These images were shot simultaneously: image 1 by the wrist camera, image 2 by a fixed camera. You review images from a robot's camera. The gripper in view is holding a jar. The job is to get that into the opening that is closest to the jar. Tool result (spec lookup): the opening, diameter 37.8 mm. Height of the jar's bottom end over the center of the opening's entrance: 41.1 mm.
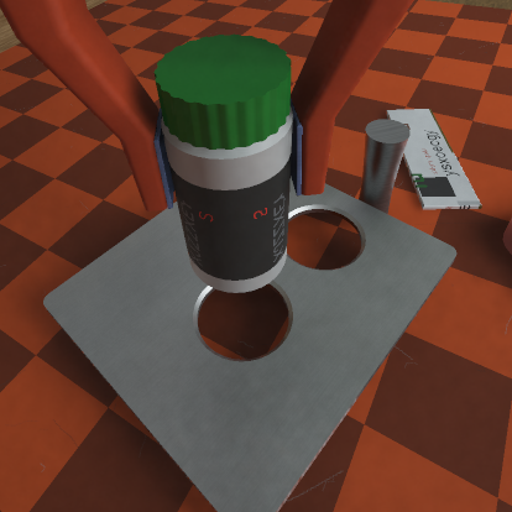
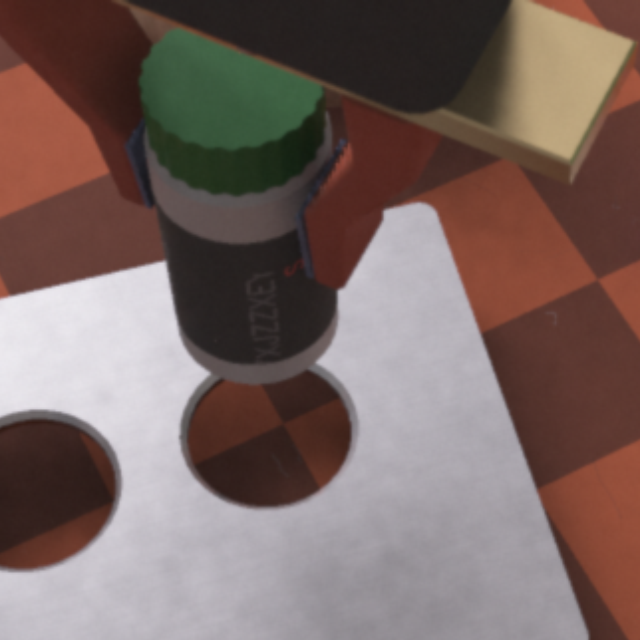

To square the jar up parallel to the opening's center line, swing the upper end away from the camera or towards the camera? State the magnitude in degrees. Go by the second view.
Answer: 3° towards

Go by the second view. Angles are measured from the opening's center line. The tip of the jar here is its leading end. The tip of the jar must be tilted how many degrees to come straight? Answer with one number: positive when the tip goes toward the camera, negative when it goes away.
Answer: -3°
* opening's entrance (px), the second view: (269, 429)
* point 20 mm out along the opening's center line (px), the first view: (239, 283)
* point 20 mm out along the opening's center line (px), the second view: (262, 385)
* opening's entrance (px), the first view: (242, 313)
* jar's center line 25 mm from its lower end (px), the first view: (233, 203)
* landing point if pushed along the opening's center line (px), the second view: (272, 419)

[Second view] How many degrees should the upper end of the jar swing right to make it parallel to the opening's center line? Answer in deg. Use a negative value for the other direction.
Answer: -1

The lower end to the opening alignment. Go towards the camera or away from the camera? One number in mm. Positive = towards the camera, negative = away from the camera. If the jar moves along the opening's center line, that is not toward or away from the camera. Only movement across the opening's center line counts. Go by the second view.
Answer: 2.5
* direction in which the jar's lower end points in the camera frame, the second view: [-0.03, 0.50, 0.87]
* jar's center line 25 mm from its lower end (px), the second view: (250, 247)
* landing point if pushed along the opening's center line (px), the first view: (244, 318)
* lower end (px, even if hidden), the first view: (237, 253)
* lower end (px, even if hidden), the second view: (258, 322)

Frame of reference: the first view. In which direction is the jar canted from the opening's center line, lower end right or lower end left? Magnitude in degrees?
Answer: 1° left

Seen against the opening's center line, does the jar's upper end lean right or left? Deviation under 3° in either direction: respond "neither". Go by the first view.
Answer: neither

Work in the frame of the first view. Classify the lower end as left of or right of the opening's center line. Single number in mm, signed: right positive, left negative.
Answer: 0.6
